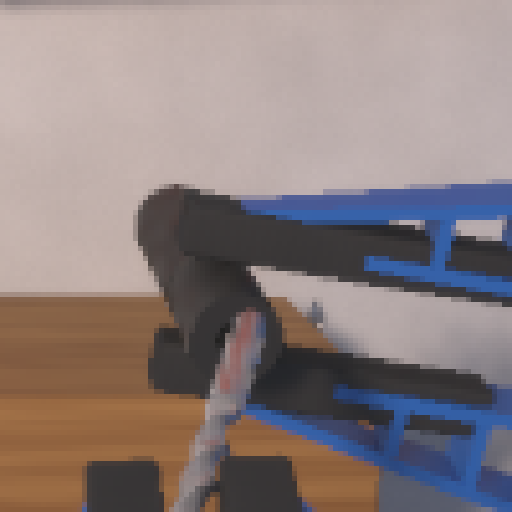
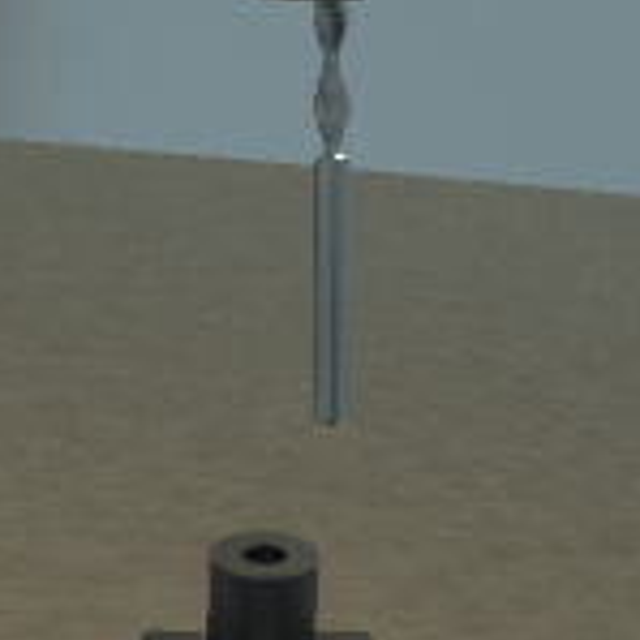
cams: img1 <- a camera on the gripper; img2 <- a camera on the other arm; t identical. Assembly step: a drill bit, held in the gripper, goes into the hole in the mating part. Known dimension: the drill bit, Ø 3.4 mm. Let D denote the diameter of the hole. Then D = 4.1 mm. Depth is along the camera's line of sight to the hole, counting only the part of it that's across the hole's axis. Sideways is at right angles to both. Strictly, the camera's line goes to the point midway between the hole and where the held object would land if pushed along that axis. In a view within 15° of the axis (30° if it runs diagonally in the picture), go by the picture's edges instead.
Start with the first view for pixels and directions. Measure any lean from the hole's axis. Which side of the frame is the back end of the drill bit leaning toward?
Left
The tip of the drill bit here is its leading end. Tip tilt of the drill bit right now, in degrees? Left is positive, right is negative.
-14°
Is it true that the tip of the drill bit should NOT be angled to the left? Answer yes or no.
no
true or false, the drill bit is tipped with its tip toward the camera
false
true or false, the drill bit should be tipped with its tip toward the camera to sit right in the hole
true
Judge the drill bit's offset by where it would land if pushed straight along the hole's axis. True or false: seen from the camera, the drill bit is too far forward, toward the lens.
True
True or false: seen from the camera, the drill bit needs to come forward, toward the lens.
False
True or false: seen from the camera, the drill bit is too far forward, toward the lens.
True
